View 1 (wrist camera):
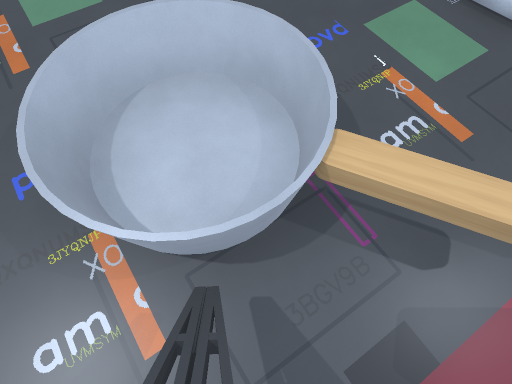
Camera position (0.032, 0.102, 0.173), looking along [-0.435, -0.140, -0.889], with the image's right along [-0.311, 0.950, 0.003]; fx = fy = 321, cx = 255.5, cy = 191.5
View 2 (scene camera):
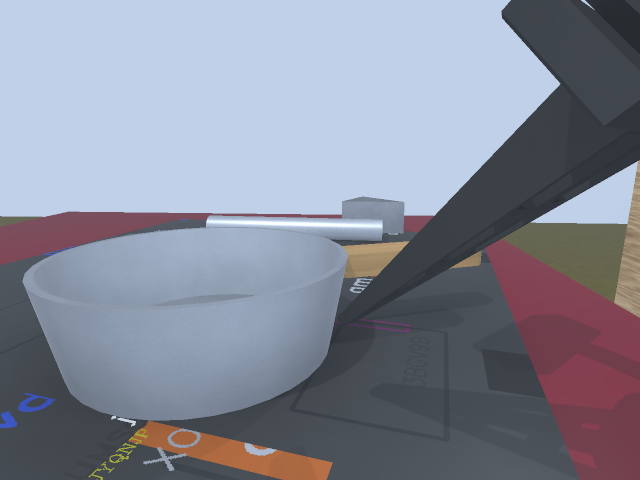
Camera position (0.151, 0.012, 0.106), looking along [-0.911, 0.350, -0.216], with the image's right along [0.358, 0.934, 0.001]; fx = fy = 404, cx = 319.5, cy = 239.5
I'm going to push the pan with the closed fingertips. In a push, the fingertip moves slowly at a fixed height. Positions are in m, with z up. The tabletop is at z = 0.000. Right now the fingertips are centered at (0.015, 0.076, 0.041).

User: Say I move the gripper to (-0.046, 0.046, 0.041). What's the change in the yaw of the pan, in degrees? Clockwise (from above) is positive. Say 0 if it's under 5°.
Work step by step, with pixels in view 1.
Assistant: The push goes from (207, 290) to (197, 150).
In view 1, it goes mostly up.
The center of mass is at (201, 135). Projected to the push's height, it's at (194, 109).
The push's line passes through the center of mass.
Pushing up, through the center of mass, slides it with almost no turn.
Answer: 0

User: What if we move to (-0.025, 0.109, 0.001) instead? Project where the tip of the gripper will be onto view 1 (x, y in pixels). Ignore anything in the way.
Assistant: (300, 251)

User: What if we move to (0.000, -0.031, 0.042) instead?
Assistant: (5, 183)
